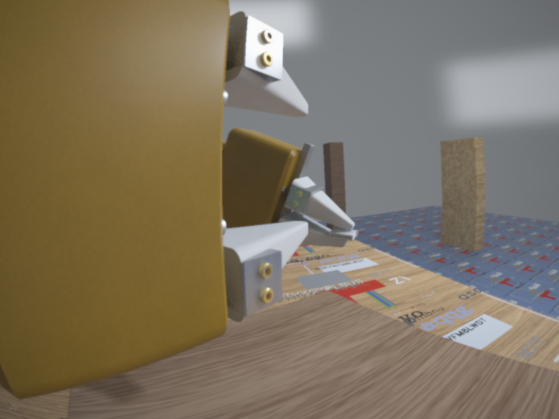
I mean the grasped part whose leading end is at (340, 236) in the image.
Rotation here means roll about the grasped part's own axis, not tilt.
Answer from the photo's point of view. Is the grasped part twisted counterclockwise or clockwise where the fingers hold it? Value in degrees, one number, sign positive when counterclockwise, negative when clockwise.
+16.9
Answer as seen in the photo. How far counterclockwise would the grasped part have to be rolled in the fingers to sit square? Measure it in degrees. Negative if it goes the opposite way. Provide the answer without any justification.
-16.9
